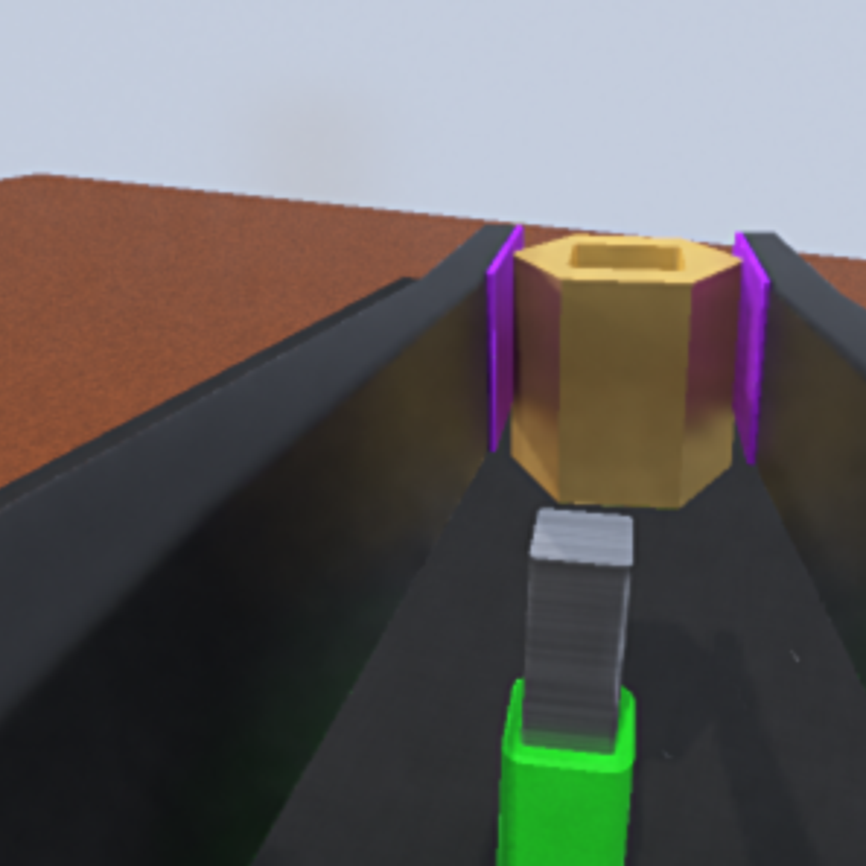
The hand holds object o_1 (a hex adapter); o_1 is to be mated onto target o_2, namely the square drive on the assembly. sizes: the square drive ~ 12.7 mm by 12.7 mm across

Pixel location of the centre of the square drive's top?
(583, 536)
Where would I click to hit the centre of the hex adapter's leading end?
(619, 462)
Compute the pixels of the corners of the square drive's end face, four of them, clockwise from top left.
(539, 508), (632, 516), (632, 566), (529, 557)
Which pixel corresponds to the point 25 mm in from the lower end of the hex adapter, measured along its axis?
(626, 265)
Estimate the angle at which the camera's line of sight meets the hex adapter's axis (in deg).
65 degrees
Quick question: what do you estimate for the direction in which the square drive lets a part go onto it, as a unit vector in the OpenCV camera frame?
[-0.05, 0.96, 0.29]
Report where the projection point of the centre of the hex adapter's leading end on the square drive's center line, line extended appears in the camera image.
(588, 454)
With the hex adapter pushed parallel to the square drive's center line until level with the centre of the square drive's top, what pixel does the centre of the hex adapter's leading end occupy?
(613, 545)
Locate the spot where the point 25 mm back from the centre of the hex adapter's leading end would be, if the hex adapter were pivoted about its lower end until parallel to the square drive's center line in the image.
(635, 265)
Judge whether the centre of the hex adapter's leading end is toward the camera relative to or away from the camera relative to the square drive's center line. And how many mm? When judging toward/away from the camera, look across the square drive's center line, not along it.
Toward, 2 mm
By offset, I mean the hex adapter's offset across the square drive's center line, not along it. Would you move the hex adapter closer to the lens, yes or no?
No
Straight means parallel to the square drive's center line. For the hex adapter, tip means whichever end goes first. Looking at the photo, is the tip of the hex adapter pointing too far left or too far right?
It's pointing too far right.
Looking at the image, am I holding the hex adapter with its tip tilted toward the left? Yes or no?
No
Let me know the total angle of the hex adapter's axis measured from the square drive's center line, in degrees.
2 degrees
